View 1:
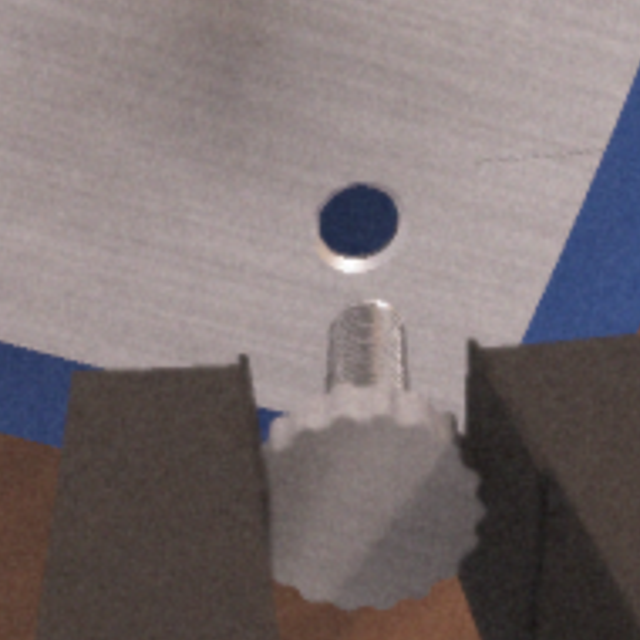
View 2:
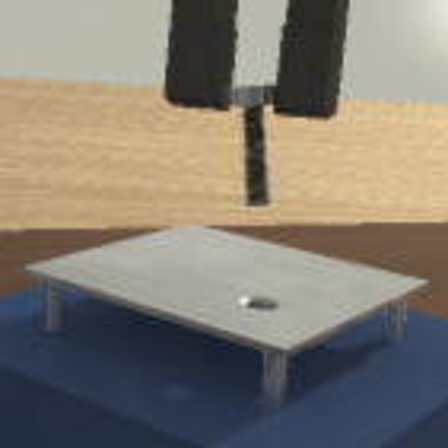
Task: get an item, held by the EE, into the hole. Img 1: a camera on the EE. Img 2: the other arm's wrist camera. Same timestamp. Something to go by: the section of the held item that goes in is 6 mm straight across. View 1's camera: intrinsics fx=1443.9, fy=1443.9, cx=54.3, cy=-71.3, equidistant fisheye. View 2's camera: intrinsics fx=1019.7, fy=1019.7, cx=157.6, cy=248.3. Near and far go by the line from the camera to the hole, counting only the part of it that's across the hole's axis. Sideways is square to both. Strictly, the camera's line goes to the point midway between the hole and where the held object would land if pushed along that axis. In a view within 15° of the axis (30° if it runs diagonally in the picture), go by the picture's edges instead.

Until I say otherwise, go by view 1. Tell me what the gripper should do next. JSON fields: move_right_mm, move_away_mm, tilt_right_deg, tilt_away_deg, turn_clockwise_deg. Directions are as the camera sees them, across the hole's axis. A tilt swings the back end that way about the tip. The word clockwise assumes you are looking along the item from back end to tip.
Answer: {"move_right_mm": 2.2, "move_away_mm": 2.5, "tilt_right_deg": 7, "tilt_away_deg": 7, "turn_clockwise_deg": 0}
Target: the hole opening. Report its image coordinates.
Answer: [360, 227]
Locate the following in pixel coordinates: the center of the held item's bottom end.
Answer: [367, 332]
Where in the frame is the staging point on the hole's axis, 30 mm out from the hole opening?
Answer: [421, 404]
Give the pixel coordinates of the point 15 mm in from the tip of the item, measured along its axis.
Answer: [366, 427]
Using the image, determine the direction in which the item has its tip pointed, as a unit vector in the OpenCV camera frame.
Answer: [0.20, -0.17, 0.96]
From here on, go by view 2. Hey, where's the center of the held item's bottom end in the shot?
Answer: [258, 205]
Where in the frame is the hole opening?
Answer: [260, 303]
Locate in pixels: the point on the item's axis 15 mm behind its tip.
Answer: [254, 137]
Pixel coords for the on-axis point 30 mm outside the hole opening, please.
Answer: [271, 172]
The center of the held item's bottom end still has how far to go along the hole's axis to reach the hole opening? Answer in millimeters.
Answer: 21.9 mm
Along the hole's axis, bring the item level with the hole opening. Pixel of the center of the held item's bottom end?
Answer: [250, 299]
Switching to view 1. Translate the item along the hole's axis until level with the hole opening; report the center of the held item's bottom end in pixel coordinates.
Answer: [329, 212]
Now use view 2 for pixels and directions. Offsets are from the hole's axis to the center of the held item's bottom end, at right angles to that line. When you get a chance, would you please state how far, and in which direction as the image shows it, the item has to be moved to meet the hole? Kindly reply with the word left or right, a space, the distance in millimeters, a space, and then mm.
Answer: right 2.4 mm
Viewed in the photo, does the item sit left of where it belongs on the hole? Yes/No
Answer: Yes
